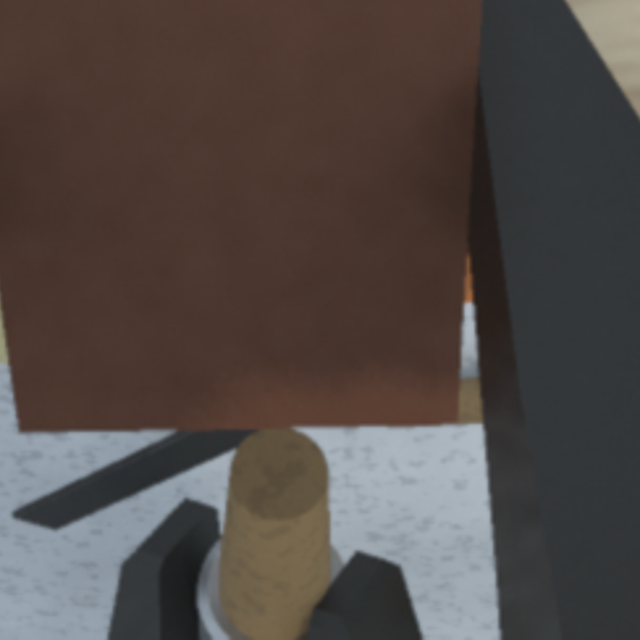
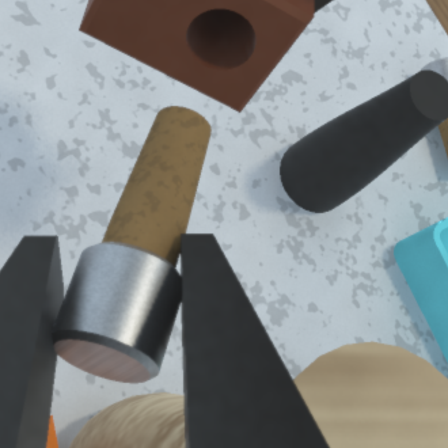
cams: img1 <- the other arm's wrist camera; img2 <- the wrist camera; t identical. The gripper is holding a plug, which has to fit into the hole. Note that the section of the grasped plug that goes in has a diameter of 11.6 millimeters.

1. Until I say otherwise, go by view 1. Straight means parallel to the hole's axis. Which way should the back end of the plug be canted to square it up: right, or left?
It should be canted right.

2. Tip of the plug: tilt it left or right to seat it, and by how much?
Left by 2°

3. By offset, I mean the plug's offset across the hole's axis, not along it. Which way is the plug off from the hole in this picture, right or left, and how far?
Left, 2.7 mm

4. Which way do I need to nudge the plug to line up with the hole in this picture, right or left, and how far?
Right, 2.7 mm

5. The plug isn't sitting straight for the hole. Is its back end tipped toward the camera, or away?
Away

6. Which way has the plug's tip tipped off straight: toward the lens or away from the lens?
Toward the lens, by 17°.

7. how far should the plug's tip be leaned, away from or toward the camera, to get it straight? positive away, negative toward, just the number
+17°

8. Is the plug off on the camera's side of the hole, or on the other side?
the other side

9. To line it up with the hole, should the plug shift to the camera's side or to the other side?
the camera's side
